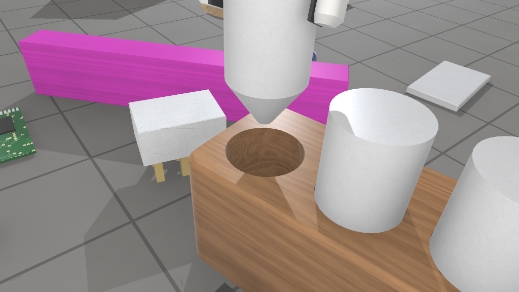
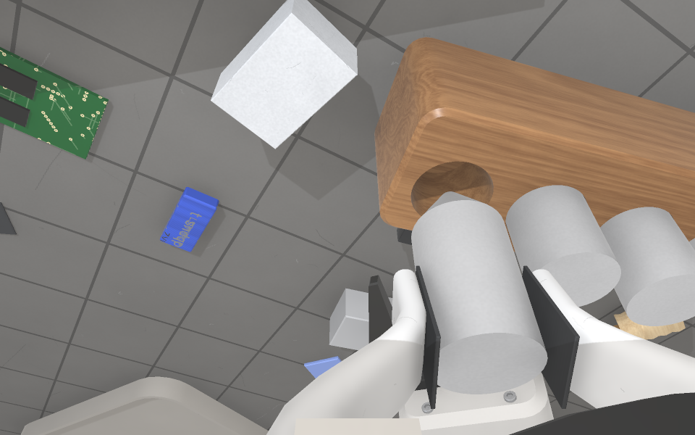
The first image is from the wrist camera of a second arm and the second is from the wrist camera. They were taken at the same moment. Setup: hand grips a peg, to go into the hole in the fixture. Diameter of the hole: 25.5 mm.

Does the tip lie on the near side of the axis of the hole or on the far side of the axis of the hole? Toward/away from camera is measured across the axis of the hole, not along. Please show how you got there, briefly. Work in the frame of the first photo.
The first photo: tip at [264, 119], hole at [265, 150]
The second photo: tip at [449, 198], hole at [451, 194]
Let g be the gap along the axis, d the offset away from the first photo's camera, and s the offset to the right in the first photo
s ≈ -0.8 mm
In the first photo it looks 9.7 mm out along the axis: 0.79 g + 0.62 d = 9.7
In the second photo it looks 0.9 mm out along the axis: 0.67 g - 0.74 d - 0.02 s = 0.9
Solving: g = 7.7 mm, d = 5.8 mm
So: Far side
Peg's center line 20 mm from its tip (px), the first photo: [267, 62]
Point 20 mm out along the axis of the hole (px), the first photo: [268, 95]
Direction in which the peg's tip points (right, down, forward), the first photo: [-0.04, 0.79, 0.61]
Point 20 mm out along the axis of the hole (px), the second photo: [462, 240]
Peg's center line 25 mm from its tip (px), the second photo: [463, 262]
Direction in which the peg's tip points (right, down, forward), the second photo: [0.00, -0.69, 0.73]
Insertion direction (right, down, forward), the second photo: [0.00, -0.69, 0.73]
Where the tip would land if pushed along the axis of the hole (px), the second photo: [445, 181]
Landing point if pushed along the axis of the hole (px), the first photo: [263, 139]
